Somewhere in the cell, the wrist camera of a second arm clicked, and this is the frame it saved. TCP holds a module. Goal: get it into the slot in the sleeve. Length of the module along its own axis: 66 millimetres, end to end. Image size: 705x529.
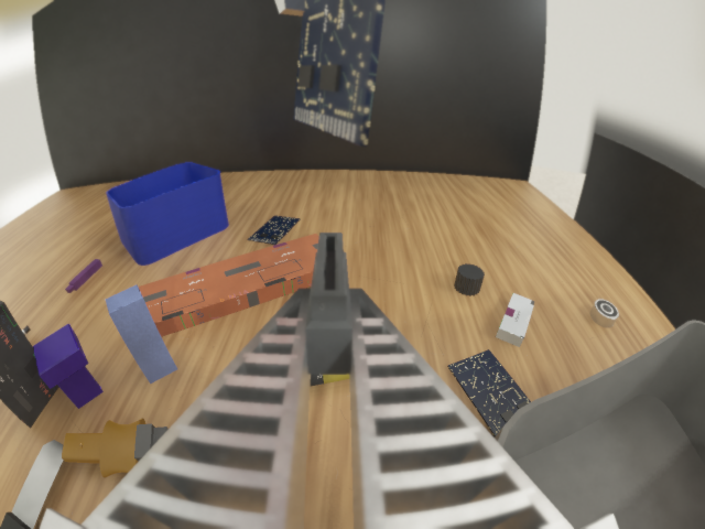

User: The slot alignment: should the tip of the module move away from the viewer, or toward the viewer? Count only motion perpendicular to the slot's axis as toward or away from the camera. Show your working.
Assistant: Tip at (323, 130), slot at (330, 256)
Gap along the axis ≈ 34.4 mm
Pushed straight in, it lands at (324, 260)
Its miss has a component of 4.3 px toward the viewer
Scale that way ≈ 1.42 px/mm
Offset = 4.3 / 1.42 = 3.0 mm
Answer: Away
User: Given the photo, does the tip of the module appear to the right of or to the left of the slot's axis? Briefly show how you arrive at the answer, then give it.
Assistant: Tip at (323, 130), slot at (330, 256)
Gap along the axis ≈ 34.4 mm
Pushed straight in, it lands at (324, 260)
Its miss has a component of 5.9 px to the left
Scale that way ≈ 3.62 px/mm
Offset = 5.9 / 3.62 = 1.6 mm
Answer: Left
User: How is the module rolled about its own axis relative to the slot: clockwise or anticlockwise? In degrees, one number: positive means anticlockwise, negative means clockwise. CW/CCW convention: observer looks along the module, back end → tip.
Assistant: 28
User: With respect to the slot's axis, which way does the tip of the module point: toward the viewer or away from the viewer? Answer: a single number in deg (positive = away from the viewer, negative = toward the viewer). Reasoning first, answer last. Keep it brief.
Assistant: Tip at (323, 130)
30 mm back along its center line: (335, 10)
If it were straight, that would be at (322, 14)
The difference has a component of 6.2 px toward the viewer
At about 1.39 px/mm, that's 6.2 / 1.39 = 4.5 mm
Its back end leans asin(4.5 / 30) = 9° that way, so its tip points away from the viewer
Answer: 9
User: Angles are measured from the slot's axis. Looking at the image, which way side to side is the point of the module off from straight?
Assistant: Left
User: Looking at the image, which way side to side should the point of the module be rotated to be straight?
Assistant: Right
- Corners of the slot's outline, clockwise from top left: (326, 234), (335, 234), (335, 288), (322, 288)
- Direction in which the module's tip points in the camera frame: [-0.10, 0.86, 0.51]
